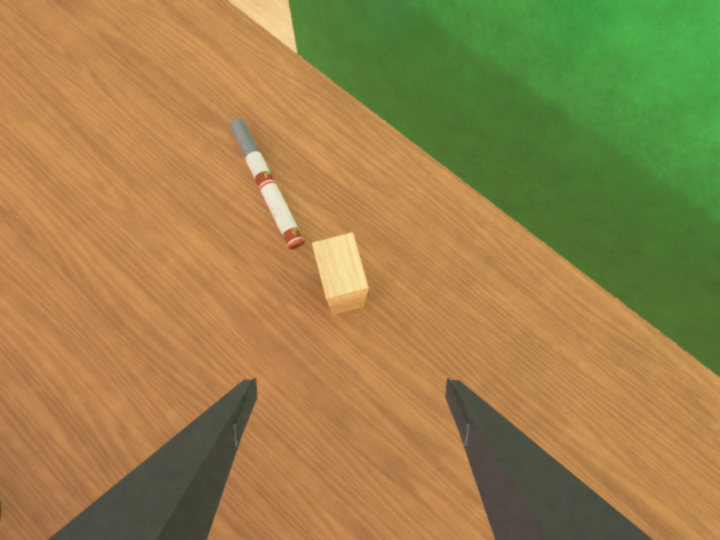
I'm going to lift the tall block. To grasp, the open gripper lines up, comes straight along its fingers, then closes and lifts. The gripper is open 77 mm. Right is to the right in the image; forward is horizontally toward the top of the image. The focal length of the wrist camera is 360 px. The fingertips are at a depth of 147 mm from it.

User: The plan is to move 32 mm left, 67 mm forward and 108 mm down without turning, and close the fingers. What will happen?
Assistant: A finger hits the tall block on the way in.
